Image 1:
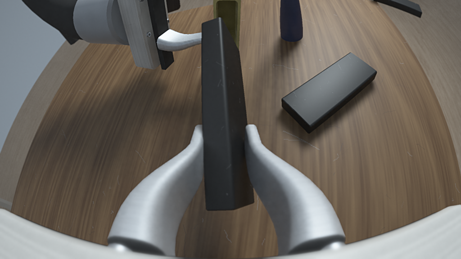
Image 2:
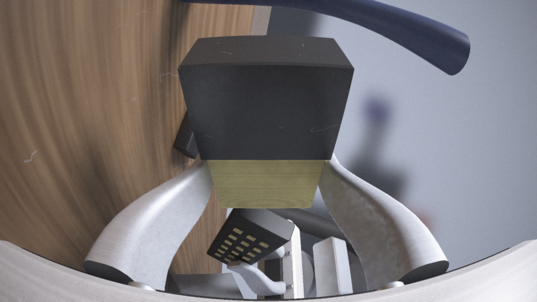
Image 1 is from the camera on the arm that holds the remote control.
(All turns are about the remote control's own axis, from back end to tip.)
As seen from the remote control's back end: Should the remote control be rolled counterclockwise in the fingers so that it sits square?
no
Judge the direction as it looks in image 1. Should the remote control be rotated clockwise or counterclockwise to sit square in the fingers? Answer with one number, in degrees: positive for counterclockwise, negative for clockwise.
-20
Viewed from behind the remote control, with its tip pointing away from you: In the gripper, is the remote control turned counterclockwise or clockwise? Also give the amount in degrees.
counterclockwise, 20°
